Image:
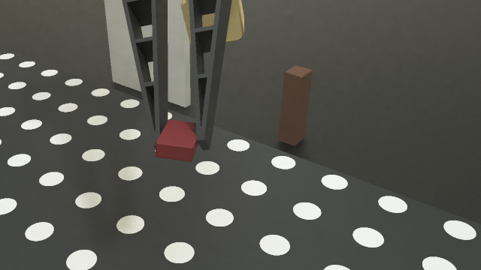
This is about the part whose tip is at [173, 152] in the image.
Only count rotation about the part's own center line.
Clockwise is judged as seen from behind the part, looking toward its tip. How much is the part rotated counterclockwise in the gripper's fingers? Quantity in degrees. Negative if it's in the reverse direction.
16
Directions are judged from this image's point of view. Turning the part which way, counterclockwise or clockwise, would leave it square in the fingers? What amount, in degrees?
Counterclockwise, 16 deg
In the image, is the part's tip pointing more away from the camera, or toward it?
Toward
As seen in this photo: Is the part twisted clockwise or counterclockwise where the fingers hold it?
Clockwise
